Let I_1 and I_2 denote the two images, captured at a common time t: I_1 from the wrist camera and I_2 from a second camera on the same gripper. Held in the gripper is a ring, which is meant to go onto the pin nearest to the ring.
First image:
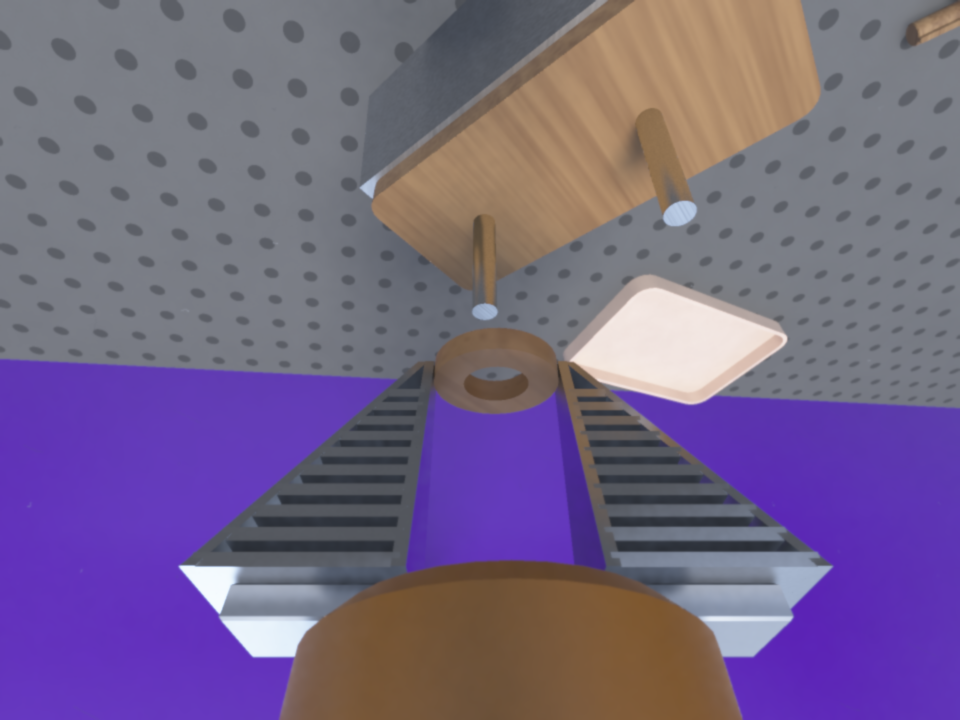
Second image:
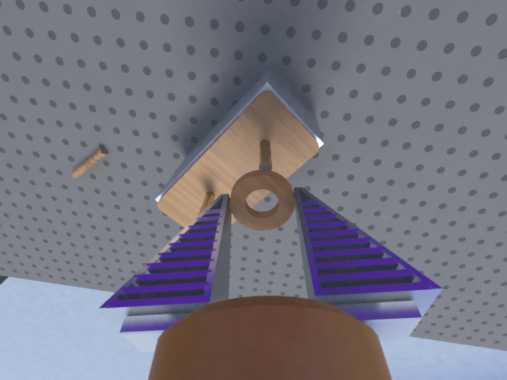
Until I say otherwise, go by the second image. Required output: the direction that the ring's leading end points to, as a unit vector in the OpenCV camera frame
[0.03, -0.48, 0.88]
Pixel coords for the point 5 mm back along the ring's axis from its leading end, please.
[262, 203]
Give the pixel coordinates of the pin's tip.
[265, 167]
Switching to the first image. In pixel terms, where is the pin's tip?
[484, 311]
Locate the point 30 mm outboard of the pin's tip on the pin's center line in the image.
[485, 398]
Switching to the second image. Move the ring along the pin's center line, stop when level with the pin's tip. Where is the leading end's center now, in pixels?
[262, 178]
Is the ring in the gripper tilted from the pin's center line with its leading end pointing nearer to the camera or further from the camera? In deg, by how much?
0°
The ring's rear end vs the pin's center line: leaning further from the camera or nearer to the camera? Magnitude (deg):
0°
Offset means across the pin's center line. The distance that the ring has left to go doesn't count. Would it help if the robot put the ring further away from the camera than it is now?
No
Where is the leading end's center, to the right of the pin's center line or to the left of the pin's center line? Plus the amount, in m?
0.0021 m left
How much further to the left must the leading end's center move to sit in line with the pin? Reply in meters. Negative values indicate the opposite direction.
-0.0021
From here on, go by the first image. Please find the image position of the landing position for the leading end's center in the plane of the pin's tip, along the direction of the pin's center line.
[494, 297]
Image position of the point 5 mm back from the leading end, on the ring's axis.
[496, 380]
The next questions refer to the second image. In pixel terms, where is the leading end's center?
[262, 197]
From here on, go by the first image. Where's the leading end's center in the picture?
[495, 364]
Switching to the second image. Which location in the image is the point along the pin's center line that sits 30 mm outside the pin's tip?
[266, 192]
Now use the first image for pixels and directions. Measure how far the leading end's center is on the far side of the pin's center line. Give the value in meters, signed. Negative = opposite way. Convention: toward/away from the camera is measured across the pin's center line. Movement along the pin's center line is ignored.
-0.0065
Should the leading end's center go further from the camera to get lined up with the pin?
Yes
